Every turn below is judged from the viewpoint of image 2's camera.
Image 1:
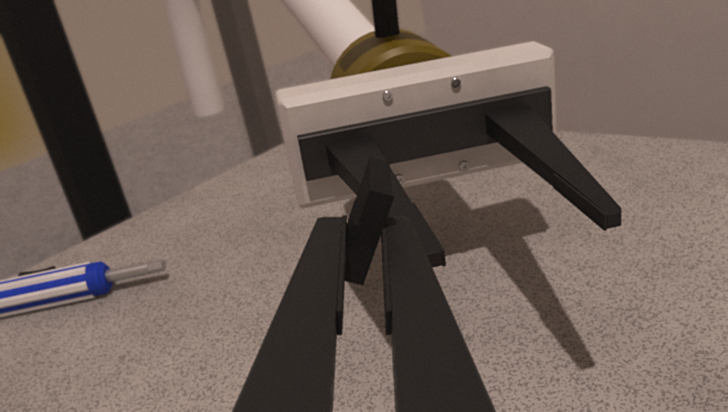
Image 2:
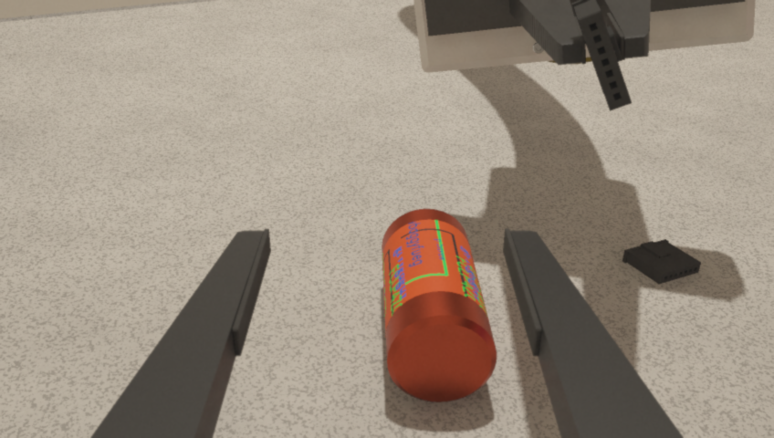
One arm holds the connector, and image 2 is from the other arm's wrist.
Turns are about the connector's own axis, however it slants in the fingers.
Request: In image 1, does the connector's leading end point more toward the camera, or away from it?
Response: Away
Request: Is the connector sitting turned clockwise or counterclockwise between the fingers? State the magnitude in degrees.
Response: Counterclockwise, 17°
